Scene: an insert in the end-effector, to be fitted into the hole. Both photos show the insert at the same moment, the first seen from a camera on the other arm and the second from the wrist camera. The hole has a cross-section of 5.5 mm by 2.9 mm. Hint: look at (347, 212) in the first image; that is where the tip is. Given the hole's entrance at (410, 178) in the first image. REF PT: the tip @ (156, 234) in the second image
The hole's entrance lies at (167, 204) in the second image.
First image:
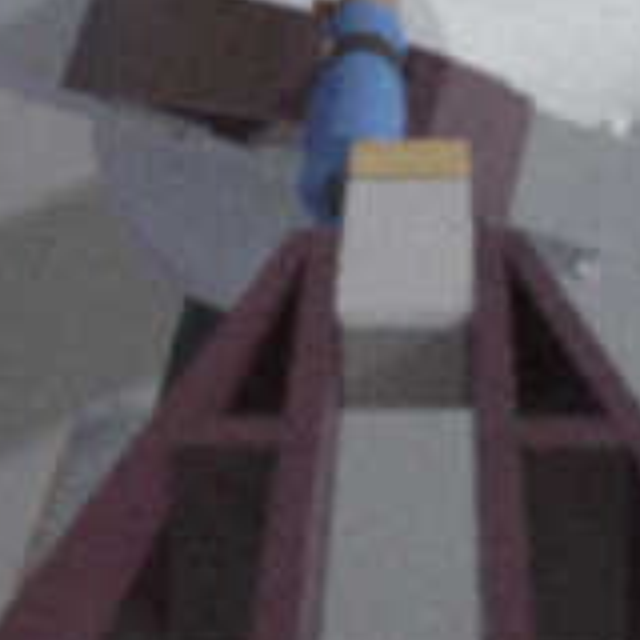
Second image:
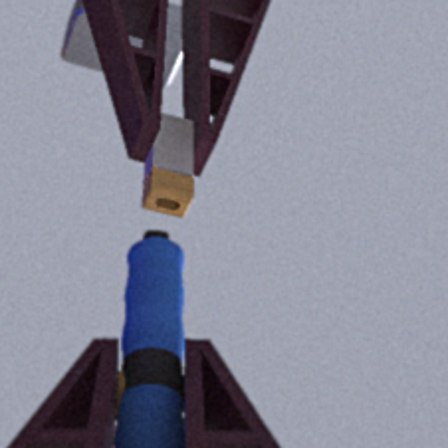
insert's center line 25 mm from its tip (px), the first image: (359, 94)
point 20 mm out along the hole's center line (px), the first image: (414, 66)
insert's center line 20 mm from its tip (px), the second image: (153, 336)
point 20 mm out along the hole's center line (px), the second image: (165, 288)
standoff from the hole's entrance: 20.2 mm
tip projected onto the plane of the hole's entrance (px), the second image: (160, 151)
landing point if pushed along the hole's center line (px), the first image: (333, 347)

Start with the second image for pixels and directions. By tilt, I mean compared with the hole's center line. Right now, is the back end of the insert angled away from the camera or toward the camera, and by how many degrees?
Toward the camera, 2 degrees

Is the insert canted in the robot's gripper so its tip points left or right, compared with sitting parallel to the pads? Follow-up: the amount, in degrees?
0 deg

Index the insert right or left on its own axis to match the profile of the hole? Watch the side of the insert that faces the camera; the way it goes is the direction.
right

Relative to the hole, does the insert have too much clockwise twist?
No.

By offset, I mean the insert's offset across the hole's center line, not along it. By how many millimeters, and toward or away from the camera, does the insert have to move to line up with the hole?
15.3 mm away from the camera.

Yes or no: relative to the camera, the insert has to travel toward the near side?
No

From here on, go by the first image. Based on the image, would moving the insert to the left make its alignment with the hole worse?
Yes

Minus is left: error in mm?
-5.4 mm
